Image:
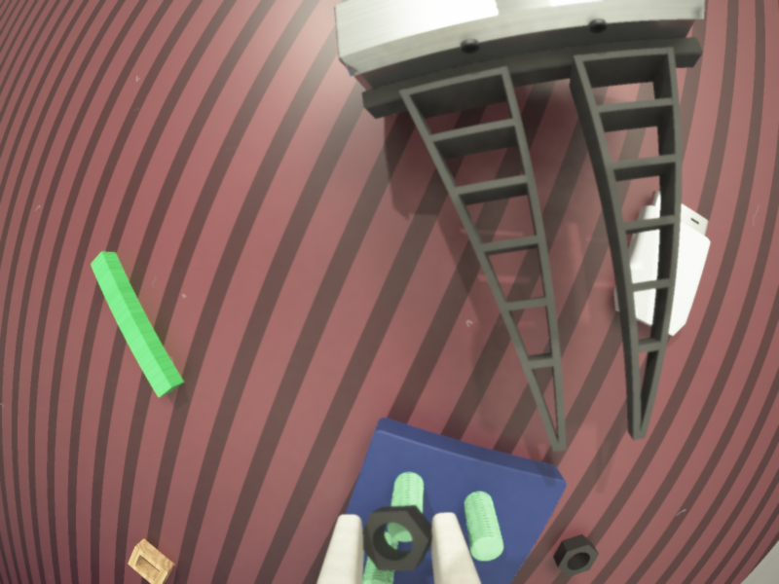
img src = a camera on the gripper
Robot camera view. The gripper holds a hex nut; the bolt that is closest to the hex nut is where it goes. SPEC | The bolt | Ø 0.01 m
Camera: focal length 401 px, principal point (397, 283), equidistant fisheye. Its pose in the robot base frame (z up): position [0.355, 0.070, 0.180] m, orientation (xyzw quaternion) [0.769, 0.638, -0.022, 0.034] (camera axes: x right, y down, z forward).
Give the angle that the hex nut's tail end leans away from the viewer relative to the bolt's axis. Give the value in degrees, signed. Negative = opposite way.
-20
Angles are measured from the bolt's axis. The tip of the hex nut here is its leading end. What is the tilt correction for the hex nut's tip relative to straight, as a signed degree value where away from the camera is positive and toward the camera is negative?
-20°
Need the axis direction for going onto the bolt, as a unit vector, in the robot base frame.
[0.00, 0.00, -1.00]
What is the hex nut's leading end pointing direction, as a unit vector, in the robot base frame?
[0.39, 0.18, -0.90]
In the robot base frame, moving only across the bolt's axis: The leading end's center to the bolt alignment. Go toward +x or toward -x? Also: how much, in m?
+x, 0.004 m
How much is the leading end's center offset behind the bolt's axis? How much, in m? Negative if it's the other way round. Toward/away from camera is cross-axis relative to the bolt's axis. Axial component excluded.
-0.004
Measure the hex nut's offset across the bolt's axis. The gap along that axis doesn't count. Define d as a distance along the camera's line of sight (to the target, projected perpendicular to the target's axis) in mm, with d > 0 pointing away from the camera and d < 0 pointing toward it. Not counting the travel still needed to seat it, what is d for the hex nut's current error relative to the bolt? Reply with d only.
-4
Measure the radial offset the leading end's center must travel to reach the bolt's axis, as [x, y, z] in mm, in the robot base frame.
[3.5, -0.7, 0.0]
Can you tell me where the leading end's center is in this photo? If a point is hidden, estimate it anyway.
(402, 533)
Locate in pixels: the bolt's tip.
(404, 529)
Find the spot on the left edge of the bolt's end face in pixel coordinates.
(387, 527)
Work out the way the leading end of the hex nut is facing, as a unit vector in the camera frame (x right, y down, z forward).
[0.32, 0.33, 0.89]
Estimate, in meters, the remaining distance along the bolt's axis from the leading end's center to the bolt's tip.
0.007 m
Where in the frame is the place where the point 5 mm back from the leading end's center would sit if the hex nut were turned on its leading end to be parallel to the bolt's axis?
(401, 544)
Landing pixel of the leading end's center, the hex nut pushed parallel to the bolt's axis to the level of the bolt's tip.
(404, 519)
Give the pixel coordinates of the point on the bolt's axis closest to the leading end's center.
(402, 543)
